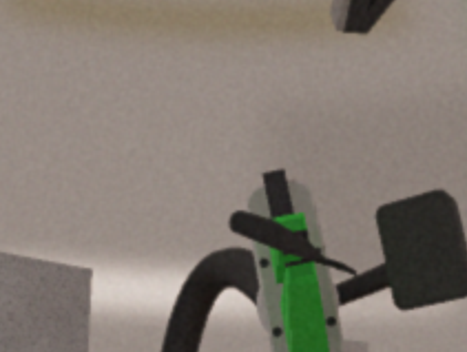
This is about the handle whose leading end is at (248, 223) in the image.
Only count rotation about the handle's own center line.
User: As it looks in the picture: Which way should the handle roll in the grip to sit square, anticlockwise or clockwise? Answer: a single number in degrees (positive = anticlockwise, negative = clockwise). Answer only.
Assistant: 31
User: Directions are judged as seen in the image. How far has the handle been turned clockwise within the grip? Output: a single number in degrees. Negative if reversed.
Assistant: 31
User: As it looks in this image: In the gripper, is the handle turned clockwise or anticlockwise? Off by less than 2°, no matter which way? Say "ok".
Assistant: clockwise
